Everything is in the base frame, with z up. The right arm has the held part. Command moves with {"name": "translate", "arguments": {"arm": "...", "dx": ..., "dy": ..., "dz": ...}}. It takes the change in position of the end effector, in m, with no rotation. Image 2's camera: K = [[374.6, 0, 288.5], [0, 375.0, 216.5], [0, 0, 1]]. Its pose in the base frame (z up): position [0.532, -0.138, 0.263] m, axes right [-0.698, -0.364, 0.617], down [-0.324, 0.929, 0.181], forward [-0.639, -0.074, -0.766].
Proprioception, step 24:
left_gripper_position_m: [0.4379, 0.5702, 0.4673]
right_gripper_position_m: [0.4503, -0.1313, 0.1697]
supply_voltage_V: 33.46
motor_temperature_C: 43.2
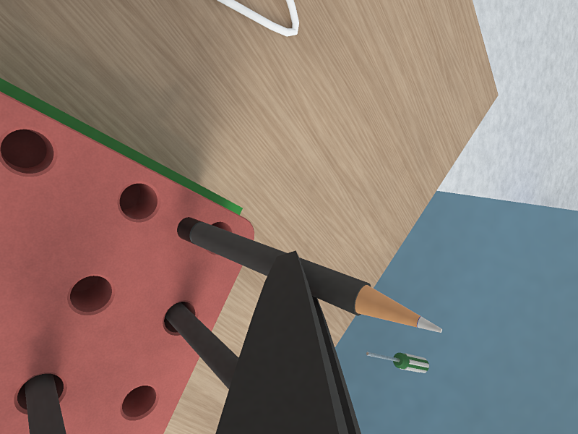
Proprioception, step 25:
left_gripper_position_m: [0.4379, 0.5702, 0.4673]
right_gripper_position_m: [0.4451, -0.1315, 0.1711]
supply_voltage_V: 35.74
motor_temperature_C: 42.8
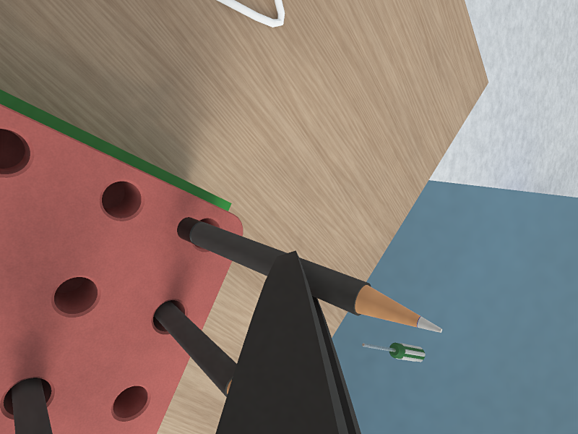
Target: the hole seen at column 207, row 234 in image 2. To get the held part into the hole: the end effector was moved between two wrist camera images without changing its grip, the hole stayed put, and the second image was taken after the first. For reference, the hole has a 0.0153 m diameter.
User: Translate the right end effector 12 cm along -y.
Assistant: {"name": "translate", "arguments": {"arm": "right", "dx": 0.0000, "dy": -0.1200, "dz": 0.0000}}
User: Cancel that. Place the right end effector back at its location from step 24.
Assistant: {"name": "translate", "arguments": {"arm": "right", "dx": 0.0052, "dy": 0.0002, "dz": -0.0014}}
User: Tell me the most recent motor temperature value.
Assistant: 42.8 C
